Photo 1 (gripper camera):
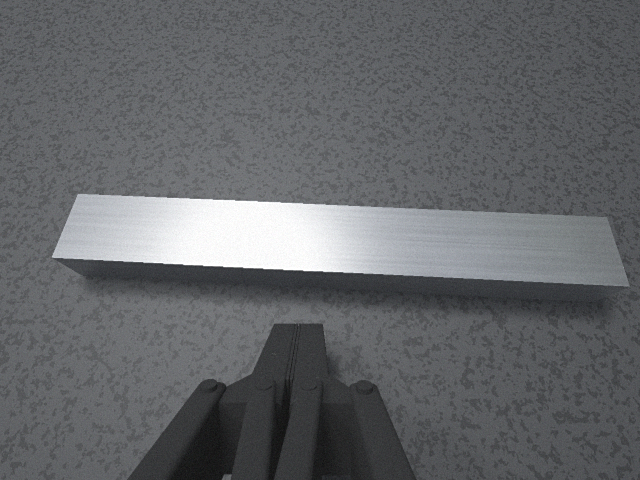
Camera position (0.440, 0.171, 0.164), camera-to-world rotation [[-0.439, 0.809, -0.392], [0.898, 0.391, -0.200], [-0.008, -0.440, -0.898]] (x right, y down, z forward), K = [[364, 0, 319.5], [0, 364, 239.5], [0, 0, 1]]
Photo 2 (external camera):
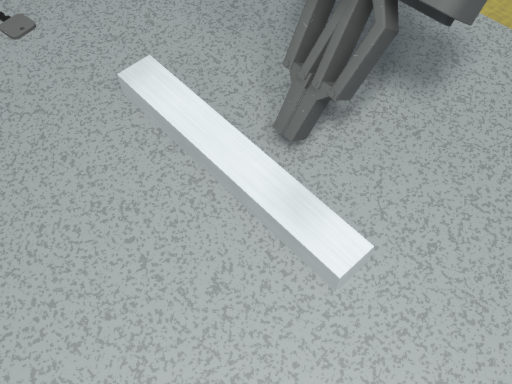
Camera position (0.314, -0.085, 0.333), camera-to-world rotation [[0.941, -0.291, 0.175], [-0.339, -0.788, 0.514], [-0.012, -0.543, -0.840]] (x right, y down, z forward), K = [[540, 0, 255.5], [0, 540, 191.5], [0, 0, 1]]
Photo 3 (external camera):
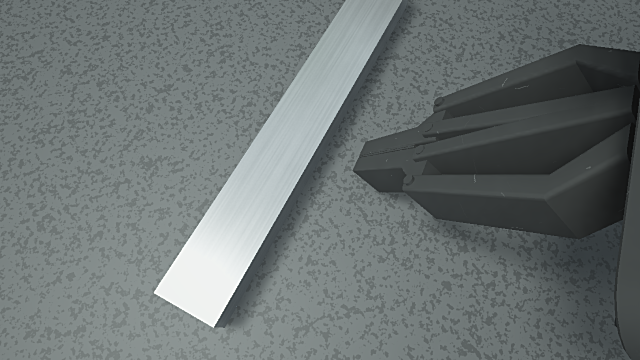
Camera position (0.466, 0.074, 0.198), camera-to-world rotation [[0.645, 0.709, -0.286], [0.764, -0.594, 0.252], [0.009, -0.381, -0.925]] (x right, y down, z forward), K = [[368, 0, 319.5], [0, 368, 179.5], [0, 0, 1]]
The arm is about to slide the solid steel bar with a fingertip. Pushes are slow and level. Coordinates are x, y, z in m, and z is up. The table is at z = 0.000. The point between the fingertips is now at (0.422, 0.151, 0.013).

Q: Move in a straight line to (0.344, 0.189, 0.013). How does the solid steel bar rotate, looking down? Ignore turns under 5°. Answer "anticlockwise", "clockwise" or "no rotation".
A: anticlockwise

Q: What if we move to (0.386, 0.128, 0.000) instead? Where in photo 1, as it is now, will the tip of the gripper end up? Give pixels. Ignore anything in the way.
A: (290, 264)

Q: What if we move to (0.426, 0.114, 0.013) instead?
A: (215, 318)

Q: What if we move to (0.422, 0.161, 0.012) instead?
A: (320, 361)
